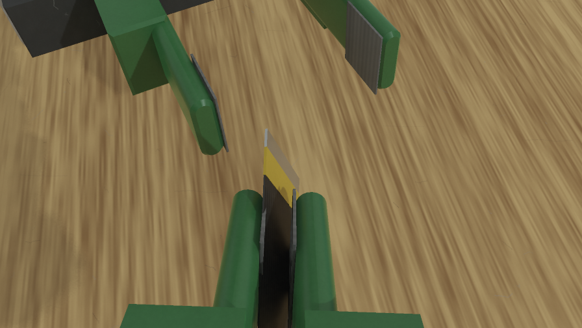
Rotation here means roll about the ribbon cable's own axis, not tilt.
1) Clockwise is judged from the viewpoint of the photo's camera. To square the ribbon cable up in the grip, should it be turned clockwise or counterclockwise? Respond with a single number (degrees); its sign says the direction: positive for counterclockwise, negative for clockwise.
-17
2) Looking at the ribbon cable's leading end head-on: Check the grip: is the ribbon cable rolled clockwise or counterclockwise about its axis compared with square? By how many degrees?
clockwise, 17 degrees
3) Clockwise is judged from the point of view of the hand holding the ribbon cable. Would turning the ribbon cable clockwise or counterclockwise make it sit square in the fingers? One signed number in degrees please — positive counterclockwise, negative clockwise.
-17
